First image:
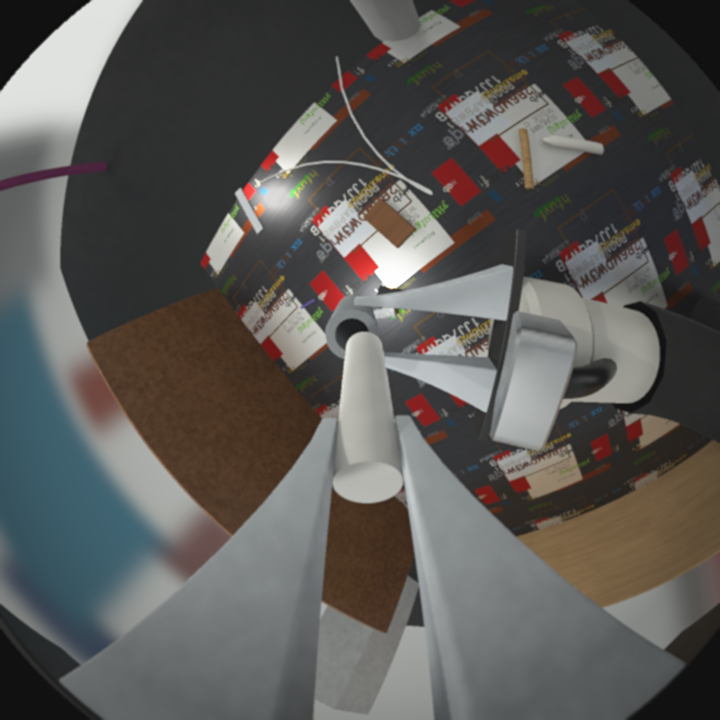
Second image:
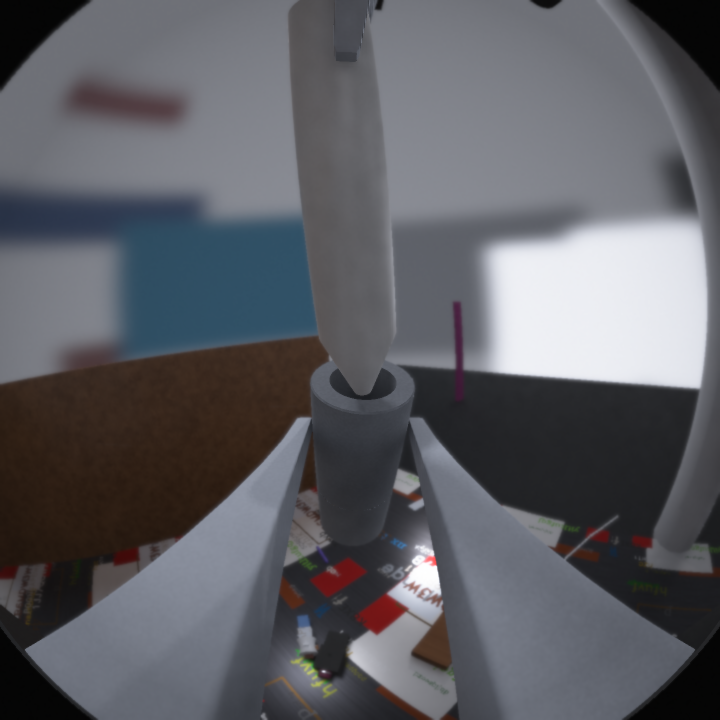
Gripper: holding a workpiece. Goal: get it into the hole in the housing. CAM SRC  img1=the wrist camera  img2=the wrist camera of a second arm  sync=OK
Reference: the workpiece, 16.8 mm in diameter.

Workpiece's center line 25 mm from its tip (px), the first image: (364, 358)
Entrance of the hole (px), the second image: (363, 379)
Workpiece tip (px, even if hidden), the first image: (363, 336)
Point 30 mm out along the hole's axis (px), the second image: (371, 263)
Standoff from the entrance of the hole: 0.9 mm
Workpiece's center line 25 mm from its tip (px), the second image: (353, 288)
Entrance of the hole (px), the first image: (352, 335)
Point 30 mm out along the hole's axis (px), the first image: (349, 353)
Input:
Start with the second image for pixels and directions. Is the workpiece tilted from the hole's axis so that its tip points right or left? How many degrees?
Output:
8 degrees right
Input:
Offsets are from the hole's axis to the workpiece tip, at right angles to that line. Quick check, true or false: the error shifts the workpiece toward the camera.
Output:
True
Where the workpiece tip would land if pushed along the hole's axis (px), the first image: (363, 335)
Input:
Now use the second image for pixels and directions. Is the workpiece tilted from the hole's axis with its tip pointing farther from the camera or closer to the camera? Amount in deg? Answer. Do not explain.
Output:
1 degree farther
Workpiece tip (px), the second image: (362, 390)
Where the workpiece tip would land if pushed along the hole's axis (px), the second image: (362, 393)
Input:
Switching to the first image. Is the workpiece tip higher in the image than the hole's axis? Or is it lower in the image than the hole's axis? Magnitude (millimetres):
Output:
0.3 mm lower
